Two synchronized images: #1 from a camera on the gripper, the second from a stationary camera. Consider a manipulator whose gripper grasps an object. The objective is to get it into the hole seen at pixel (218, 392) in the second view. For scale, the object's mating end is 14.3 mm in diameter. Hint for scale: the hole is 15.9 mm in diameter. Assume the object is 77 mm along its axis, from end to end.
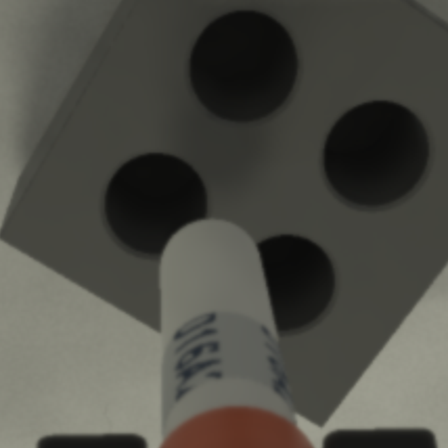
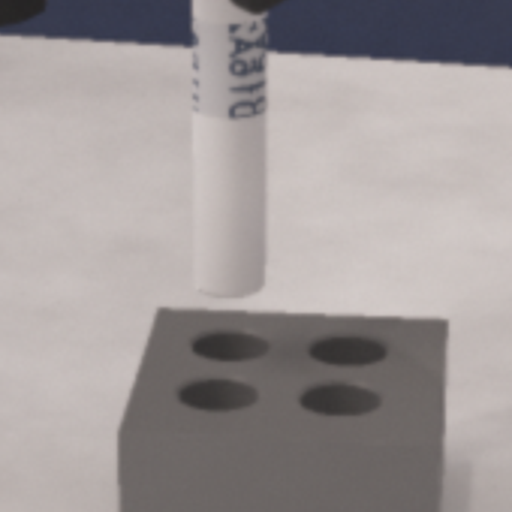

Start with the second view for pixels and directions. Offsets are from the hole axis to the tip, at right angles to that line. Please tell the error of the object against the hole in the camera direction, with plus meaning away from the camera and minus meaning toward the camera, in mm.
+15 mm
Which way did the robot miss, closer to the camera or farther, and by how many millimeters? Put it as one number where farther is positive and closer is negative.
+15 mm
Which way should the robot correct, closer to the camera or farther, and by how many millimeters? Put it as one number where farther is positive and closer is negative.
-15 mm
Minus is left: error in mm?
2 mm
